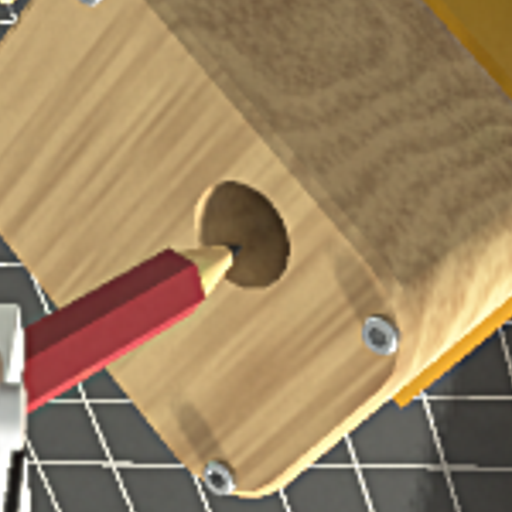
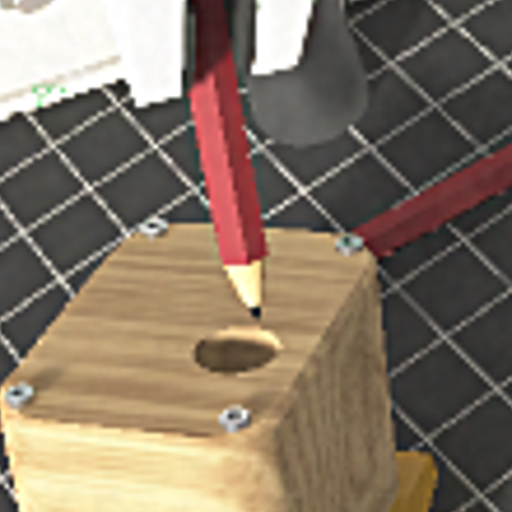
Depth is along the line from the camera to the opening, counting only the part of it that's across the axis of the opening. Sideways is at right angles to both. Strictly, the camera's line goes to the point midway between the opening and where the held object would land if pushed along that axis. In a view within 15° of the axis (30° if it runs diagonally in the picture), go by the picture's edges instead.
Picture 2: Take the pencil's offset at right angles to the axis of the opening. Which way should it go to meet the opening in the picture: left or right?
Left

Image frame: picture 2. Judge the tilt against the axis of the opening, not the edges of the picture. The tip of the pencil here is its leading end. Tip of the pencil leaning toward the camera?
Yes

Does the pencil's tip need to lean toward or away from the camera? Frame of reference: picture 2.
It needs to lean away from the camera.

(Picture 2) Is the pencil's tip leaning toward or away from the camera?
It's leaning toward the camera.

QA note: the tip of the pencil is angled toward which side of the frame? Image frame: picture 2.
Right

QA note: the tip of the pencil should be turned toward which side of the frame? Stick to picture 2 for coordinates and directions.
Left

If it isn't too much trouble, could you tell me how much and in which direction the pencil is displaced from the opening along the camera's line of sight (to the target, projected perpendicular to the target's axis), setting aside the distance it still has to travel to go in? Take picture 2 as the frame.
3.5 mm toward the camera

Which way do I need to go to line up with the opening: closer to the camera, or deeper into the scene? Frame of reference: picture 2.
Deeper into the scene.
